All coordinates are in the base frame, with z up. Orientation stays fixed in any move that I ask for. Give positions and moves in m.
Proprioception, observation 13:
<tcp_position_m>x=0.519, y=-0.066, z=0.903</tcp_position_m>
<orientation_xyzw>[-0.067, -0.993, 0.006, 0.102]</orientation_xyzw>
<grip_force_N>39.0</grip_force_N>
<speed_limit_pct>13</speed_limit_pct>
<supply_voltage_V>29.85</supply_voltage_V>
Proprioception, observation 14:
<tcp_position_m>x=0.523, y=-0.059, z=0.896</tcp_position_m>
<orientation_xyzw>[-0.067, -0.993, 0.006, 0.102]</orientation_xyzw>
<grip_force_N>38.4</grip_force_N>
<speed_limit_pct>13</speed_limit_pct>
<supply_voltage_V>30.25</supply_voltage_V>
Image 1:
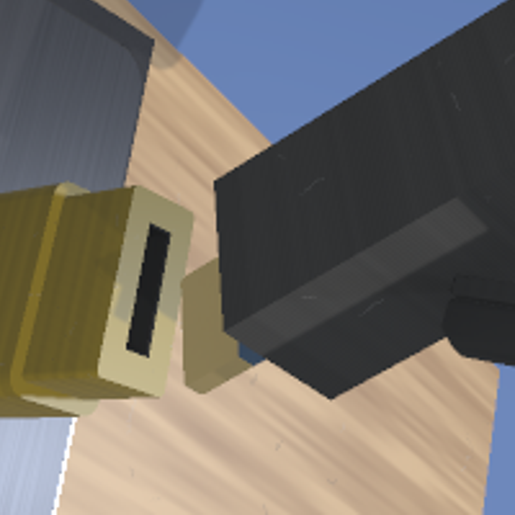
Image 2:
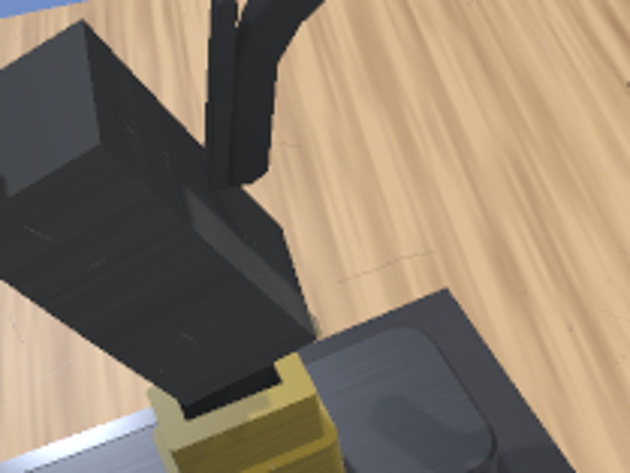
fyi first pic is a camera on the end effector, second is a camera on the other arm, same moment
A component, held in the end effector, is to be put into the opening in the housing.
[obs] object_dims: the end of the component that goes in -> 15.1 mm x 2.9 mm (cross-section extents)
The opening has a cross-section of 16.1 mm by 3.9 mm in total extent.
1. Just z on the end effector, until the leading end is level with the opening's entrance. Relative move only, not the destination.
x=0.000, y=0.000, z=-0.013

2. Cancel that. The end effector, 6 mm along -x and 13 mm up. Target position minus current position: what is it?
x=-0.006, y=0.000, z=0.013
